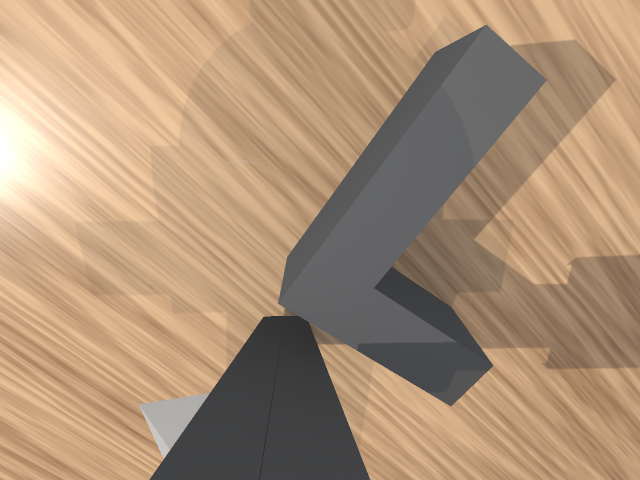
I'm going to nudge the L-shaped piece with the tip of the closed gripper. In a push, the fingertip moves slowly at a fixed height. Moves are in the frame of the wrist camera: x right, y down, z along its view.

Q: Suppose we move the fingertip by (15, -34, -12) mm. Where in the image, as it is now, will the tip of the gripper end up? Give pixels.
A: (330, 233)

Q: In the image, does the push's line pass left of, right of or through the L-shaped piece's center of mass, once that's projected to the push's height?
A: Left of it

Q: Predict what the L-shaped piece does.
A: It slides, and turns clockwise by about 15° (seen from above).
